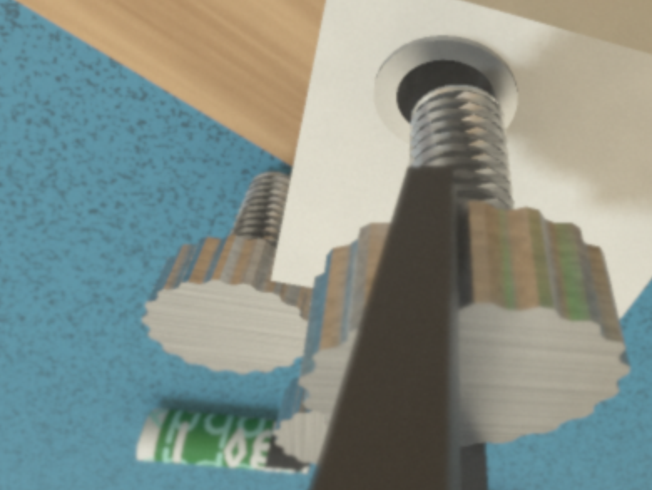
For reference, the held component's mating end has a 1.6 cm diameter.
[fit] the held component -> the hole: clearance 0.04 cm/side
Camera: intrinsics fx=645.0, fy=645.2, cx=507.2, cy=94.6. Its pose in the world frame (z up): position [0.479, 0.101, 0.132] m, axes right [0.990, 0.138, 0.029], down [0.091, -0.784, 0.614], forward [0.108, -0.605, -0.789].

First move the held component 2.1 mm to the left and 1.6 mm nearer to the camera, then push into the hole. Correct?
Not yet. Tilt the held component's back end 3.7° to the left and 4.7° nearer to the camera, pivoting on its tip. Then make that move, and slide it straight in.

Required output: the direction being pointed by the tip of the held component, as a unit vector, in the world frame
[-0.07, 0.08, -0.99]

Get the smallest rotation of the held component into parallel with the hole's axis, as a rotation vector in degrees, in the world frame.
[-5, -4, 0]

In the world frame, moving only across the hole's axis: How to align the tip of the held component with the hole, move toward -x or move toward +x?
-x

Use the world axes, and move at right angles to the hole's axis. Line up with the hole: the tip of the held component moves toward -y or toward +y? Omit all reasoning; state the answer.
+y

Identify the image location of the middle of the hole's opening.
[445, 100]

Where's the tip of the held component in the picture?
[457, 117]

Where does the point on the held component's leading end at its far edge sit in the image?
[455, 146]

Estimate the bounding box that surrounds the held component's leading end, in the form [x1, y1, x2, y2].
[414, 85, 499, 146]

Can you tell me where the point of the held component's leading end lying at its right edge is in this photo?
[499, 117]

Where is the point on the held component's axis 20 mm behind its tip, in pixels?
[461, 213]

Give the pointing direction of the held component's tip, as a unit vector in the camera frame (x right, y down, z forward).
[-0.09, -0.68, 0.73]

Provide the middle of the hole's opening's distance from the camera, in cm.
11.0 cm

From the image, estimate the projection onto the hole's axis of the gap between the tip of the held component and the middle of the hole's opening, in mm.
2.3 mm

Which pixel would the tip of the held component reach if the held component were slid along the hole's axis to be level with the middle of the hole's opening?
[457, 108]

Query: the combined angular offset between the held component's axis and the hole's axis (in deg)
6.0°
